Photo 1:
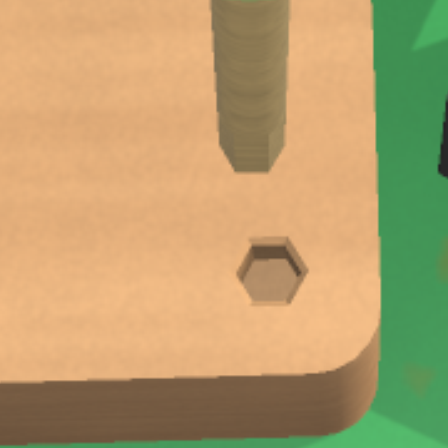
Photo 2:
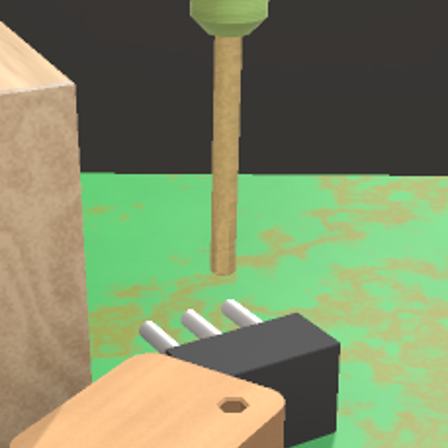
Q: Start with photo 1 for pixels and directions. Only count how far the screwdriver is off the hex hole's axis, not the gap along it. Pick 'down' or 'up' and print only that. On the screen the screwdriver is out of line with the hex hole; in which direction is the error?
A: up
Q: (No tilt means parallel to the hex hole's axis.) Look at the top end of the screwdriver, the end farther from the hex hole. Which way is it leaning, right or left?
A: Right
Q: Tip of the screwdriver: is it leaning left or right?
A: Left.
